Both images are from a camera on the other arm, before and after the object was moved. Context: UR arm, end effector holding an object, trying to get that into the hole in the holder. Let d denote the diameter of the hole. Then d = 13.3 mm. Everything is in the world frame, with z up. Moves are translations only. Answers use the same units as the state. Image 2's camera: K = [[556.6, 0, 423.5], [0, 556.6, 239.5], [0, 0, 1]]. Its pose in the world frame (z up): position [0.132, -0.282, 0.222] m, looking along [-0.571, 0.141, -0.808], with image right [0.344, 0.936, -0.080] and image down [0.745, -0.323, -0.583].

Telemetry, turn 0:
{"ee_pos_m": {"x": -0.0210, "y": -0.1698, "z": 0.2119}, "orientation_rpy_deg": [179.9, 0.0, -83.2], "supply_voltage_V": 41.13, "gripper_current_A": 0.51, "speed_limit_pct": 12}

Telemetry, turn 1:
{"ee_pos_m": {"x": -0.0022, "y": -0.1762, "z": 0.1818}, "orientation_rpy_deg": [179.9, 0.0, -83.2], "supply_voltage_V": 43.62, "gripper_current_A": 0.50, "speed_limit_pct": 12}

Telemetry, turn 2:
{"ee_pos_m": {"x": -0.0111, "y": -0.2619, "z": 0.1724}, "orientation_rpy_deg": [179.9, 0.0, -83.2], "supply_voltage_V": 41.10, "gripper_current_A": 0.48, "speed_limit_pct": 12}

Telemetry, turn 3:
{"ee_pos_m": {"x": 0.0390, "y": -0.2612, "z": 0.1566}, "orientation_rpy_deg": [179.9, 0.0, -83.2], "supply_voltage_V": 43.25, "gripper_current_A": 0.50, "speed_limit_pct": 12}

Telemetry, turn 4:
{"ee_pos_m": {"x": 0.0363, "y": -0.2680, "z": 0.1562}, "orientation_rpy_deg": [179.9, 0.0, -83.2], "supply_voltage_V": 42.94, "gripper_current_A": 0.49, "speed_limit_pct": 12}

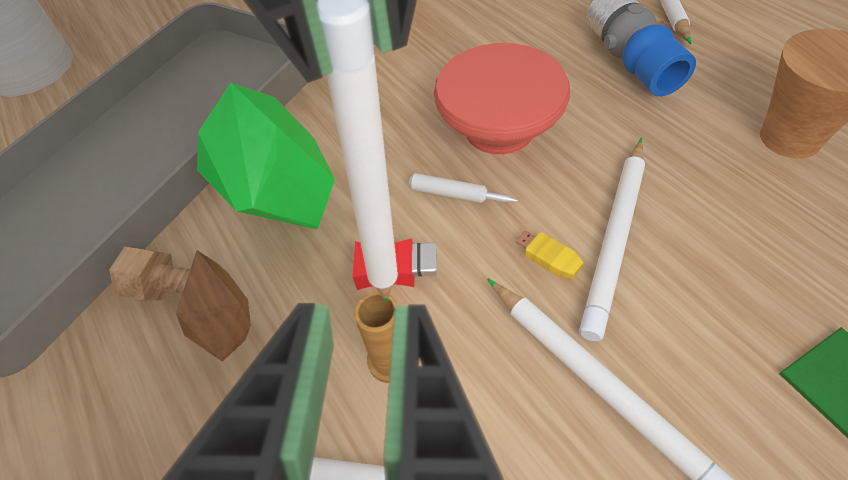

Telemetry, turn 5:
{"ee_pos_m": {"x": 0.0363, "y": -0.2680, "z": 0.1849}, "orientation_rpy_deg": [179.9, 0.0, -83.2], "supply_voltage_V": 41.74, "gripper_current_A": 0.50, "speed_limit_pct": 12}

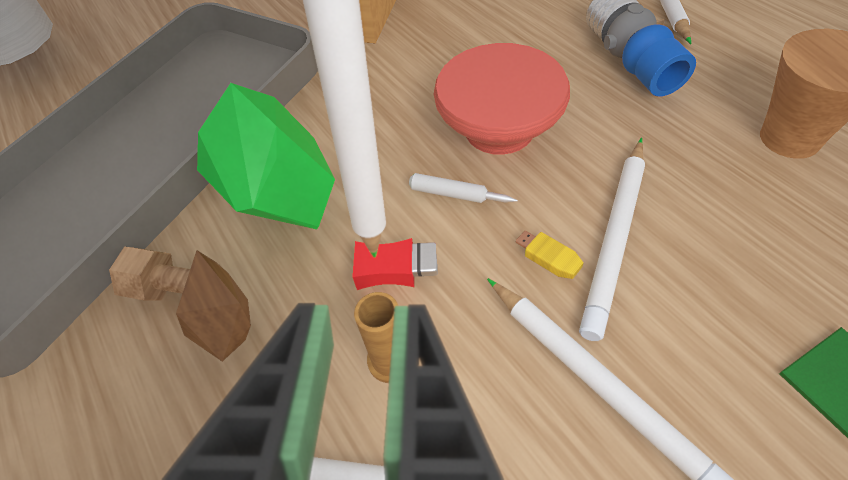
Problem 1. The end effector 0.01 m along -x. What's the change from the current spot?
{"x": -0.0100, "y": 0.0000, "z": 0.0000}
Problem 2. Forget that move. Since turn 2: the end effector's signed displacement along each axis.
{"x": 0.0474, "y": -0.0061, "z": 0.0125}
